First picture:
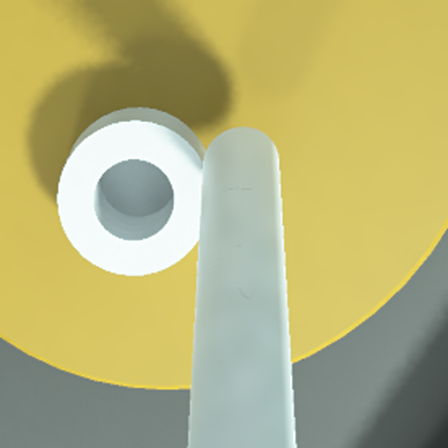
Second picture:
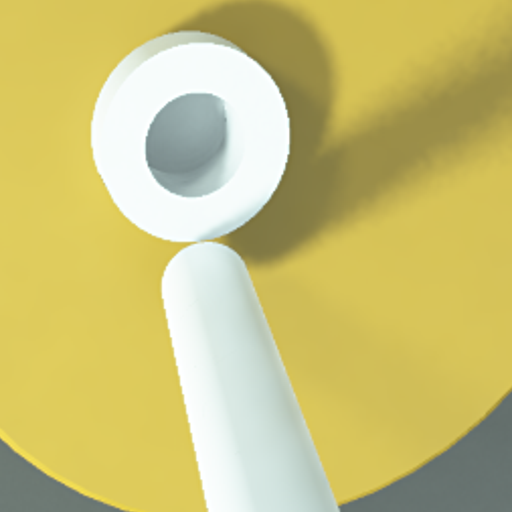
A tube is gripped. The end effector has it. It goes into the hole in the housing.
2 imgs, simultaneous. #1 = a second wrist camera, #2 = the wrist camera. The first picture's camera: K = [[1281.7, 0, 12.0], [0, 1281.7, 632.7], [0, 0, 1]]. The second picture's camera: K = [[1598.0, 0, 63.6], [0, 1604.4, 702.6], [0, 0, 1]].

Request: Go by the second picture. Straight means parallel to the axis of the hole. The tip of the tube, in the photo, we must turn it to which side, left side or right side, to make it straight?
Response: left

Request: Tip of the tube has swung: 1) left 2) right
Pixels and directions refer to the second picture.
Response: 2

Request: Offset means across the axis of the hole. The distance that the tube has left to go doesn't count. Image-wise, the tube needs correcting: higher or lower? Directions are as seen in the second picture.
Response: Higher

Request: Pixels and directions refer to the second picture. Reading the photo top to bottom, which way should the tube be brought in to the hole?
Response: Toward the top

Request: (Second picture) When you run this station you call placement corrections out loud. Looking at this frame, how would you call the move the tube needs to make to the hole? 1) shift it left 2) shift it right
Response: 1

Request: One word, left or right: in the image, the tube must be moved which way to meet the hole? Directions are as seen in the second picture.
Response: left

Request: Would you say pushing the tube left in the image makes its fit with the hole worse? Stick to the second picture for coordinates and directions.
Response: No
